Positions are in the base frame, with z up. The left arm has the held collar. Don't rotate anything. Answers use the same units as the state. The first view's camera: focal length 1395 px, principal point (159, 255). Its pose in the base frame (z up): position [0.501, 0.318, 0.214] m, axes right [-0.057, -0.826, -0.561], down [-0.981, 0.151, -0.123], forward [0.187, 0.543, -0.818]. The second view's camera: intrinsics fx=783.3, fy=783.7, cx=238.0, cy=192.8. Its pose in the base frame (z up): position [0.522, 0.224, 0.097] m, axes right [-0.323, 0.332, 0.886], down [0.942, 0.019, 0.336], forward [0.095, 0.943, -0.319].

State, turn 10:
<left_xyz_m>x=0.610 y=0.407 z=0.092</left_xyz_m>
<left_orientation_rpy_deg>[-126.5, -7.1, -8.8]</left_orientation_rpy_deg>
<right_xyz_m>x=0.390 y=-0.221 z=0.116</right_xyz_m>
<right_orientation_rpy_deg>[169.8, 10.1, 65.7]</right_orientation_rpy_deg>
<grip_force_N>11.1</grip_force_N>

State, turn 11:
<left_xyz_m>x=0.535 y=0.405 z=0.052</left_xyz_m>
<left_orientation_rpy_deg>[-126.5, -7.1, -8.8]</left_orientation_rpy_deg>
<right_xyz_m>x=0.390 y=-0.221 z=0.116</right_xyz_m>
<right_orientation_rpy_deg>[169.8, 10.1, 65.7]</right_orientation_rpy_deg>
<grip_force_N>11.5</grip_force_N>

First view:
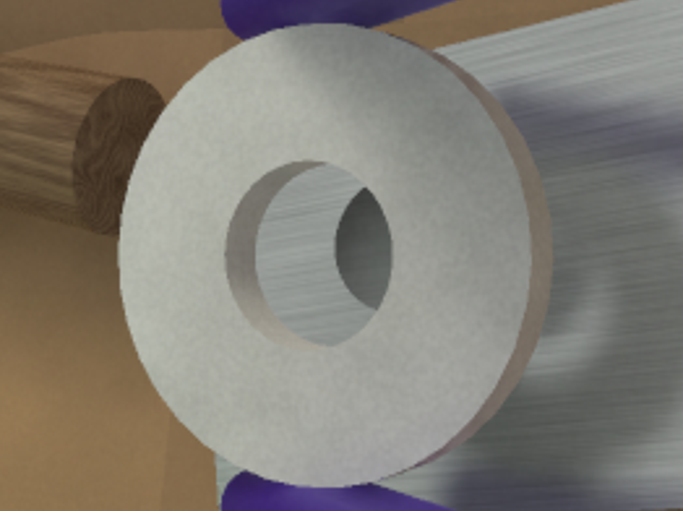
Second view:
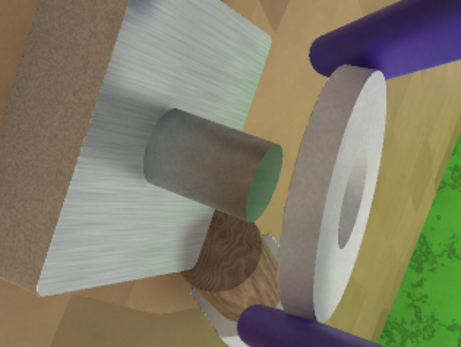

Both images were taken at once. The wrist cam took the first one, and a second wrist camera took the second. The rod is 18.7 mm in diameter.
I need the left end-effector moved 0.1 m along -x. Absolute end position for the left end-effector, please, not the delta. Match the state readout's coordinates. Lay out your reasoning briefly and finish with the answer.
Now at x=0.535 y=0.405 z=0.052
Move by x=-0.100 y=0.000 z=0.000
x: 0.535 - 0.100 = 0.435
y: 0.405 + 0.000 = 0.405
z: 0.052 + 0.000 = 0.052
Answer: x=0.435 y=0.405 z=0.052
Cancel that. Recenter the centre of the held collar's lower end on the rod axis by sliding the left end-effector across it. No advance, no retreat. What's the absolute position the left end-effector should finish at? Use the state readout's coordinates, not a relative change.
x=0.538 y=0.401 z=0.052
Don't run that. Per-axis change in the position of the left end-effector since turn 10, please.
x=-0.075 y=-0.002 z=-0.040
